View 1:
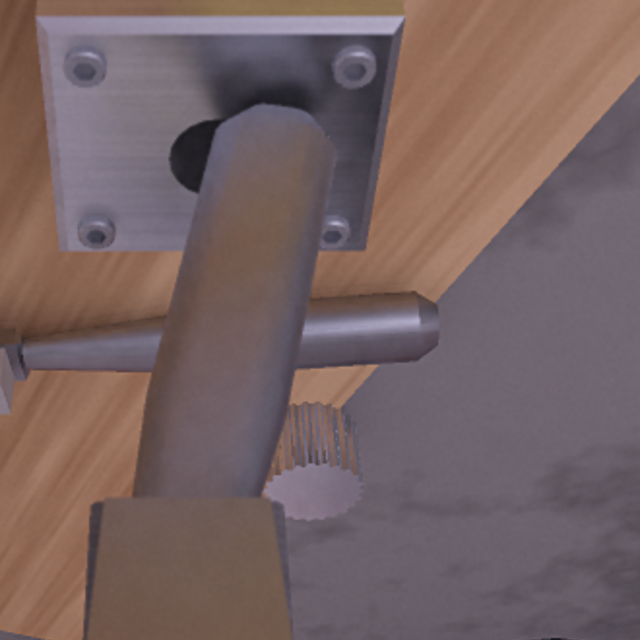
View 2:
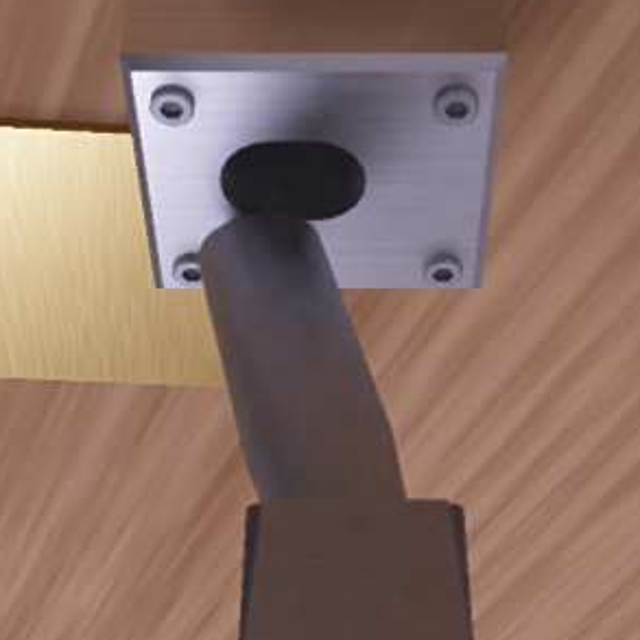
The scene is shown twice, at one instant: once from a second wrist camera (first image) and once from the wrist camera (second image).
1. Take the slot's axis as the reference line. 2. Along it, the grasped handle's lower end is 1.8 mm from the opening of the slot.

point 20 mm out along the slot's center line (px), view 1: (243,270)
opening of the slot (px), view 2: (292,182)
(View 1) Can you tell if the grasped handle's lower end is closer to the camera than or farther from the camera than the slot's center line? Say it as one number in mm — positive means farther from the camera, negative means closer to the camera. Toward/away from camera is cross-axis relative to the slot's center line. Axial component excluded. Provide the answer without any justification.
-6.4
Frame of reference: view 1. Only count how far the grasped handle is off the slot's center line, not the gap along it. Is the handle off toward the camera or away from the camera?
toward the camera
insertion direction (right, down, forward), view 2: [0.00, -0.76, 0.65]
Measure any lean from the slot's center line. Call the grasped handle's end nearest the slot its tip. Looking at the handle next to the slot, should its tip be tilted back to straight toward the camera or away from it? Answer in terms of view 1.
Its tip should be tilted back away from the camera.
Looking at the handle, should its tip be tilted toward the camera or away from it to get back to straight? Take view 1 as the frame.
away
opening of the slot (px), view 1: (237,159)
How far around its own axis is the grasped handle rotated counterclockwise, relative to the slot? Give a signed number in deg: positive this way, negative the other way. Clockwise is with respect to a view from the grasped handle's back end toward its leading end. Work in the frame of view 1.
0
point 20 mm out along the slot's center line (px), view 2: (288,306)
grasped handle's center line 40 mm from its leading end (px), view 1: (215,409)
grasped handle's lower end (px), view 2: (254,235)
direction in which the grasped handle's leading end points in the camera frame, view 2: [-0.22, -0.61, 0.76]
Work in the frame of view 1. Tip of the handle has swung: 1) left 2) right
2
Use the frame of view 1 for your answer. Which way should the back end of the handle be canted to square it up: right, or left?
It should be canted right.
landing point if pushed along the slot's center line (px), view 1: (279,114)
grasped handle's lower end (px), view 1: (280,123)
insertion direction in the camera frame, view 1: [0.00, -0.76, 0.65]
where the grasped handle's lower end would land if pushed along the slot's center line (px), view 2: (254,225)
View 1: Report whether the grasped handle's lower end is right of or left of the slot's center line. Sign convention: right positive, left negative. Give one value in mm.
5.6
